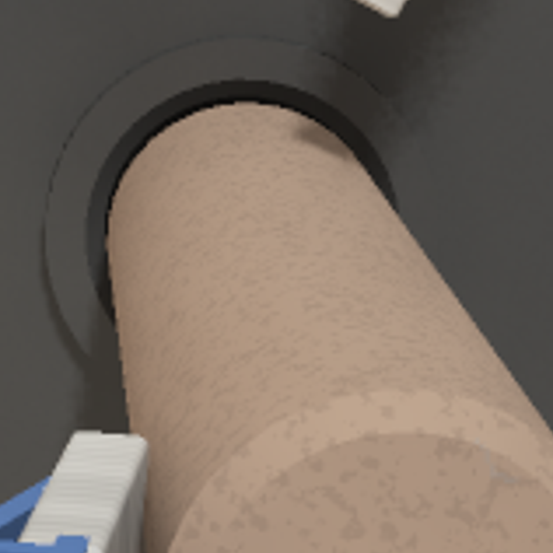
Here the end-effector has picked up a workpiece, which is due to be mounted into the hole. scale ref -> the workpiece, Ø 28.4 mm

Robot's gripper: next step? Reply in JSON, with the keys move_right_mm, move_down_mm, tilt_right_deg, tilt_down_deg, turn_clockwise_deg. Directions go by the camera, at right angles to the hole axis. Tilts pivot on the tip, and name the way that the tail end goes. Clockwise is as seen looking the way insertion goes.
{"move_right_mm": 0.0, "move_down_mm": 0.0, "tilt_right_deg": 0, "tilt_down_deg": 0, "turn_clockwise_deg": 0}
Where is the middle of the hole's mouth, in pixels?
(244, 237)
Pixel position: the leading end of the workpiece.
(244, 237)
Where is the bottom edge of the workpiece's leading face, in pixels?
(247, 352)
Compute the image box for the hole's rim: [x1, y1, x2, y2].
[105, 99, 380, 371]
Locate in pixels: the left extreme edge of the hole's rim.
(105, 242)
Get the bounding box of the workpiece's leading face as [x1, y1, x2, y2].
[127, 121, 360, 351]
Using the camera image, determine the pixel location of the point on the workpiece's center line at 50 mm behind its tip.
(292, 358)
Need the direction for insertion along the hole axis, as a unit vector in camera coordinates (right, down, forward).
[-0.14, -0.31, 0.94]
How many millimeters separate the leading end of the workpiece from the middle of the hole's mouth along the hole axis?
Unclear from nearly end-on: roughly 0 to 10 mm. A side view would settle it.
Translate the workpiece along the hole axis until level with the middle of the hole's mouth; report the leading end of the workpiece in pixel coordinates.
(244, 237)
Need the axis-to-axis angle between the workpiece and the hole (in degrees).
0°
